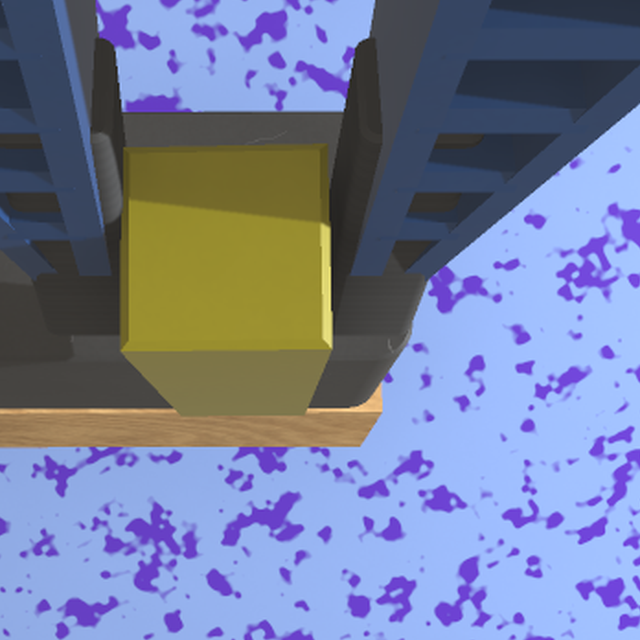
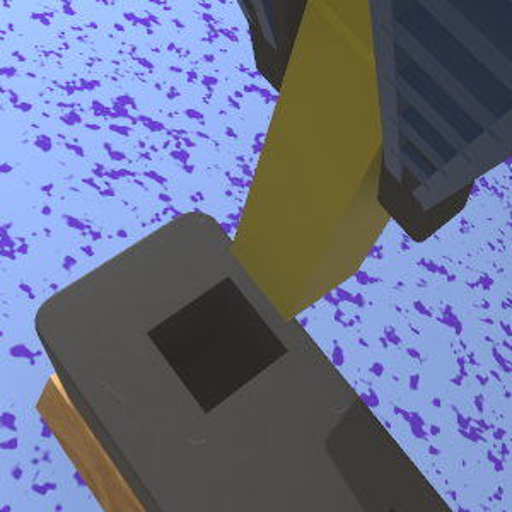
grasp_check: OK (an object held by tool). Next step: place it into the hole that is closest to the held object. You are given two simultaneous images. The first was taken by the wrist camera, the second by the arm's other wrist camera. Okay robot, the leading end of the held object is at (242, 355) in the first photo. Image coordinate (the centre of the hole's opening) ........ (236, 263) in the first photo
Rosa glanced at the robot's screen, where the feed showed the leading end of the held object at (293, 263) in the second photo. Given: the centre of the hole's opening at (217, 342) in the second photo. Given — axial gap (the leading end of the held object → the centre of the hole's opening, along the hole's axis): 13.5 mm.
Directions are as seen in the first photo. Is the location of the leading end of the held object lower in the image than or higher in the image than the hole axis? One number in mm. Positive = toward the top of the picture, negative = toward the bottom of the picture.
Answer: -18.0

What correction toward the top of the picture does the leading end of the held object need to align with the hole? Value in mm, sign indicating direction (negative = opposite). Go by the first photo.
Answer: 18.0
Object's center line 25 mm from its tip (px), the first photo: (238, 330)
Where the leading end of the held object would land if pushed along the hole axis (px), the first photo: (240, 373)

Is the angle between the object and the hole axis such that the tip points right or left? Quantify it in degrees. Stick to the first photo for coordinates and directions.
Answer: 2° right

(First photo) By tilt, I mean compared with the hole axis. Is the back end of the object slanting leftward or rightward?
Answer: It slants leftward.
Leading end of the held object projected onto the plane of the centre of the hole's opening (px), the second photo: (286, 289)
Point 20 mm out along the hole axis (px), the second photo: (220, 306)
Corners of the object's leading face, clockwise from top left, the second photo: (235, 253), (299, 212), (349, 273), (286, 318)
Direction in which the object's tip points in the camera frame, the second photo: [-0.24, 0.52, 0.82]
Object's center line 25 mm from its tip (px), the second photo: (321, 203)

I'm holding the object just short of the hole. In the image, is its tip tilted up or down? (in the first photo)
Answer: Up

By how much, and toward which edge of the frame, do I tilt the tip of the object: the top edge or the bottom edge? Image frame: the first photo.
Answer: 5° toward the bottom edge

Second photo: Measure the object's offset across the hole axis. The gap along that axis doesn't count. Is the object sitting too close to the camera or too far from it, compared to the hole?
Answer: Too far

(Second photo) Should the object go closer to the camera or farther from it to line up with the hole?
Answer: Closer
